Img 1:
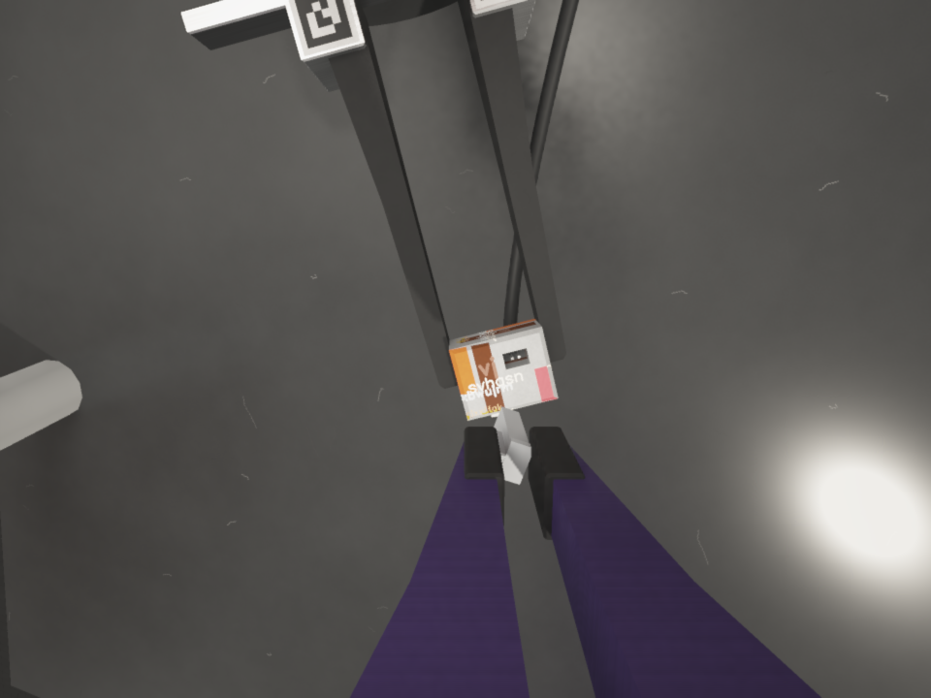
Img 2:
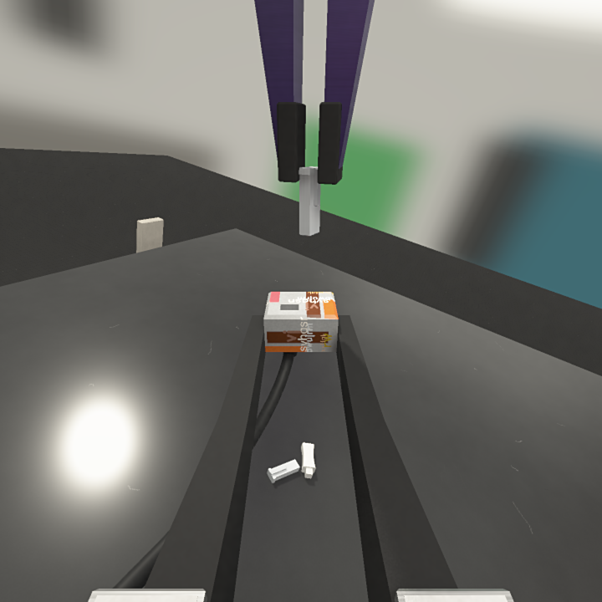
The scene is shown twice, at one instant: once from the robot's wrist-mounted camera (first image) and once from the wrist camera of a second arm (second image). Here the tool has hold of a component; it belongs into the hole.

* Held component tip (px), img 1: [505, 421]
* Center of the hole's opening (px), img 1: [516, 358]
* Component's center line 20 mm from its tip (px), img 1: [513, 456]
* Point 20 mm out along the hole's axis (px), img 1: [524, 376]
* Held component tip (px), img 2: [309, 233]
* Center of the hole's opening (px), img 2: [289, 307]
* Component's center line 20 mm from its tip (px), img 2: [310, 177]
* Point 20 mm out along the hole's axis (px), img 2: [288, 258]
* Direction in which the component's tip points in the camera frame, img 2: [0.00, 0.90, 0.43]
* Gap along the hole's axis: 26.9 mm
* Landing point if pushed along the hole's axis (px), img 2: [308, 298]
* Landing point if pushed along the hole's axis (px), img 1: [497, 390]
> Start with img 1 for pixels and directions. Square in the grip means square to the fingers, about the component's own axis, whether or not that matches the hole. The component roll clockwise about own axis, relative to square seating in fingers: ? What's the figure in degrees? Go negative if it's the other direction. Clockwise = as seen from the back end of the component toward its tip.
+19
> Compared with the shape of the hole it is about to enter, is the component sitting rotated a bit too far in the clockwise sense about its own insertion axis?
No
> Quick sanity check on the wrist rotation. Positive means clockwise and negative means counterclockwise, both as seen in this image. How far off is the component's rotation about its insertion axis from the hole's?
-56°
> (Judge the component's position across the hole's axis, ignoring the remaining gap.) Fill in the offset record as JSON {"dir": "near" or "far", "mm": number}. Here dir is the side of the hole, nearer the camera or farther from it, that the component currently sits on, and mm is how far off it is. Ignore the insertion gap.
{"dir": "far", "mm": 7.2}
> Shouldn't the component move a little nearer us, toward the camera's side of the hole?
Yes
